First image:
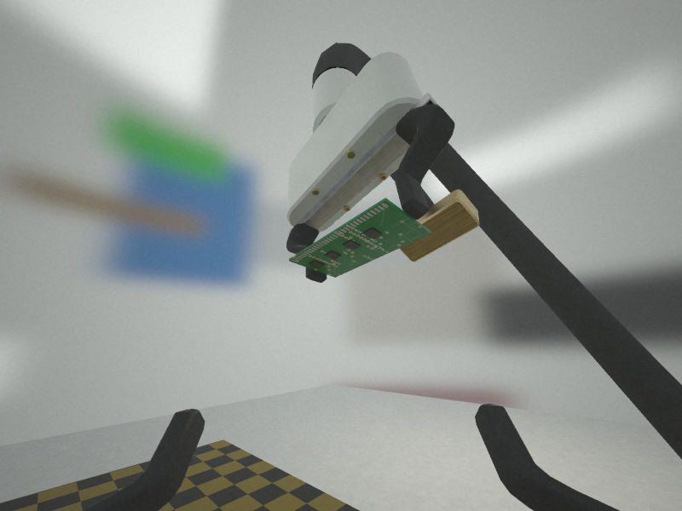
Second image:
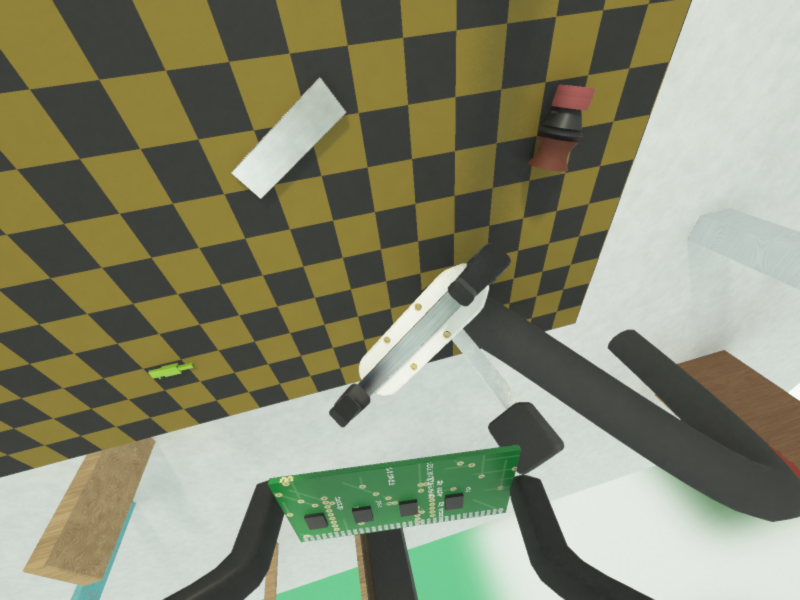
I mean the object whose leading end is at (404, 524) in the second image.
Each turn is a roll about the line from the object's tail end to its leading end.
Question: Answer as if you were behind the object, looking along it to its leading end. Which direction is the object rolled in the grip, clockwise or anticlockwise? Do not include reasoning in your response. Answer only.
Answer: anticlockwise

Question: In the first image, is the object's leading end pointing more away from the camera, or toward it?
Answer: toward
